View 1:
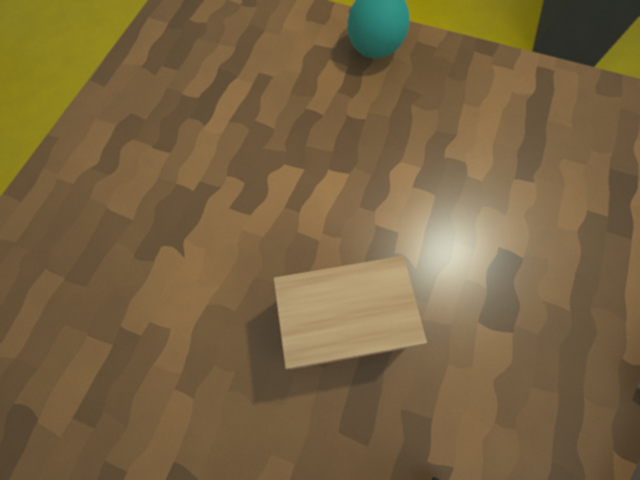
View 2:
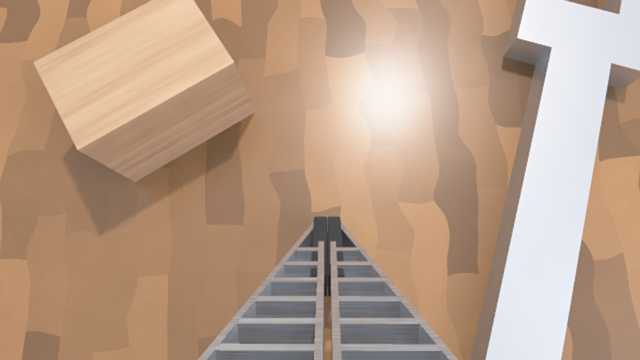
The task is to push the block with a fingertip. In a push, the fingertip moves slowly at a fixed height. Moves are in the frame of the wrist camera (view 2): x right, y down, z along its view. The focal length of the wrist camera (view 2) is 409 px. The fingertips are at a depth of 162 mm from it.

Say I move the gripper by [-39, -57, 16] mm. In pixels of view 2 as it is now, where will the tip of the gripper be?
[236, 91]

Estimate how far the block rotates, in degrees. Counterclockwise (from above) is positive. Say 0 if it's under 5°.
17

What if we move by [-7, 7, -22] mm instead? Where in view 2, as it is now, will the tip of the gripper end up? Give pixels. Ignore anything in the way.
[307, 252]

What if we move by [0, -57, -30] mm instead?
[328, 59]

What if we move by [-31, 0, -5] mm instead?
[245, 227]
